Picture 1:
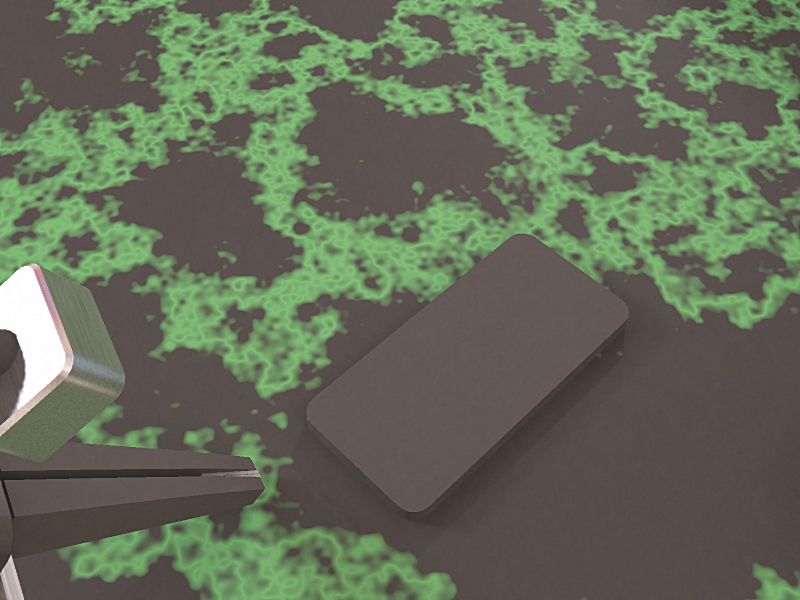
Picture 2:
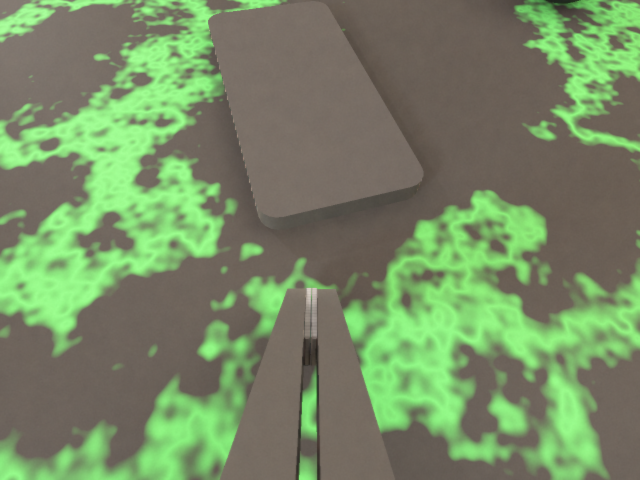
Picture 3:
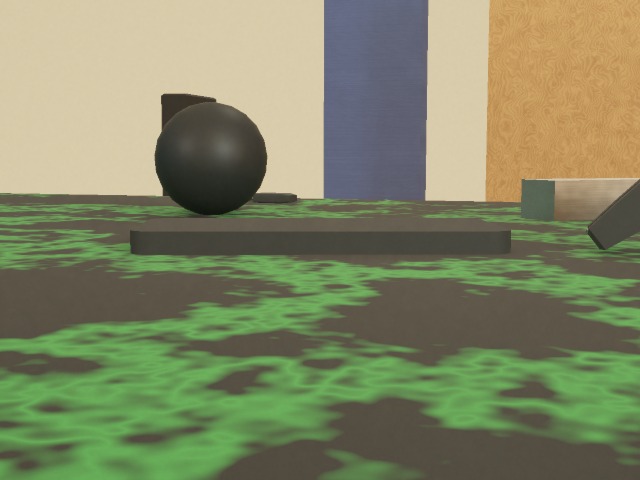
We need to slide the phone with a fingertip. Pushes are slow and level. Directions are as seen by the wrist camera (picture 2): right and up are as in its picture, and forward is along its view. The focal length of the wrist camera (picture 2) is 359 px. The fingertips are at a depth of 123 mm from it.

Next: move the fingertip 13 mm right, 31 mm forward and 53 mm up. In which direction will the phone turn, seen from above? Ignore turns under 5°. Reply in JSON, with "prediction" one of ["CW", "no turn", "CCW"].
{"prediction": "CCW"}
